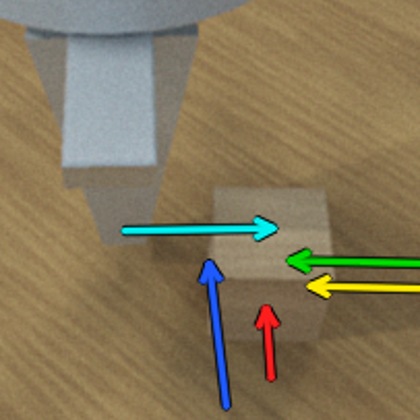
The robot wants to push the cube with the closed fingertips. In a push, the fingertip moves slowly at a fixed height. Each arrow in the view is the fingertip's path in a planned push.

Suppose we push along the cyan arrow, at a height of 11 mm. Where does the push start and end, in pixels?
From (124, 230) to (273, 228)

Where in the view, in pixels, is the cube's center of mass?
(266, 265)

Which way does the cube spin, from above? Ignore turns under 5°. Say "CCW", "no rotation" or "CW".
CW
